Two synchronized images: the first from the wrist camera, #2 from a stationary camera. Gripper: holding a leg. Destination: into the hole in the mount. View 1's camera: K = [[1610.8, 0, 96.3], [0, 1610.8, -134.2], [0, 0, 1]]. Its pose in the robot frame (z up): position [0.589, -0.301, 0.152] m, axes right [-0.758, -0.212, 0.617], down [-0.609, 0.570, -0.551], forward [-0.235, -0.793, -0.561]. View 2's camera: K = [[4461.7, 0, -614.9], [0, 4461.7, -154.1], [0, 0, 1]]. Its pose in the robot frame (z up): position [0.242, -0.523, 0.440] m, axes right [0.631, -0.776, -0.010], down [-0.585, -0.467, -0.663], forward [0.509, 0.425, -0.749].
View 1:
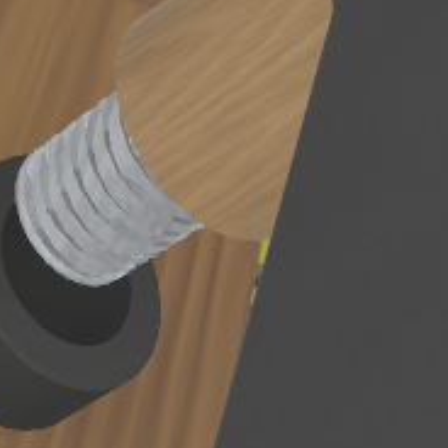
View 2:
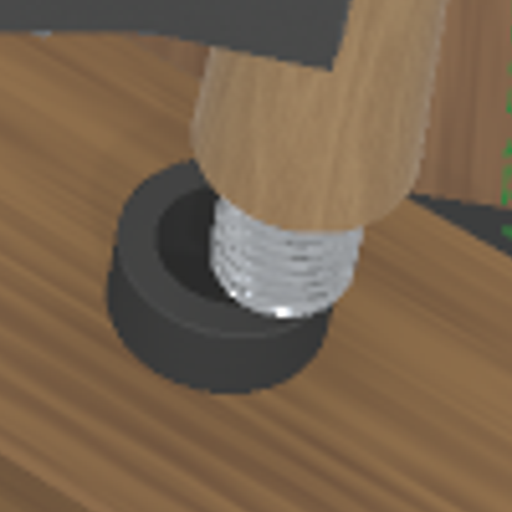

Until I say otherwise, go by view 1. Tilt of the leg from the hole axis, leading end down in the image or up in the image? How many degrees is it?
1 deg up
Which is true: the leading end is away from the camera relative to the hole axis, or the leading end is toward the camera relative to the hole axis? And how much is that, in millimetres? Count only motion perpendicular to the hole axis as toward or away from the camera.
5 mm away
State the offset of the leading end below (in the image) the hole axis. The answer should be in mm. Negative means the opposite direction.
-4
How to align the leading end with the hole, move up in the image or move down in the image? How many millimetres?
4 mm down
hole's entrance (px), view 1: x=67, y=266
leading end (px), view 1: x=73, y=216
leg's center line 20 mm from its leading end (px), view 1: x=201, y=129
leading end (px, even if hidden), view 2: x=280, y=262
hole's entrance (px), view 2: x=230, y=244
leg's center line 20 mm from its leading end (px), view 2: x=303, y=152
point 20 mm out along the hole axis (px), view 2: x=254, y=134
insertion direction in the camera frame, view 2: [0.01, 0.66, 0.75]
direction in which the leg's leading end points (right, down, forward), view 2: [0.03, 0.66, 0.75]
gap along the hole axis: 0 mm
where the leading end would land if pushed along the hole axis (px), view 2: x=280, y=264
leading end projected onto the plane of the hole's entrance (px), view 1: x=71, y=217
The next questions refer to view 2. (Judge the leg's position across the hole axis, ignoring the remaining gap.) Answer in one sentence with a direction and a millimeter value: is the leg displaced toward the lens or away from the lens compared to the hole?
It is displaced 1 mm toward the lens.
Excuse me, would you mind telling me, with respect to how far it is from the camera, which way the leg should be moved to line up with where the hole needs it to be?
Farther from the camera
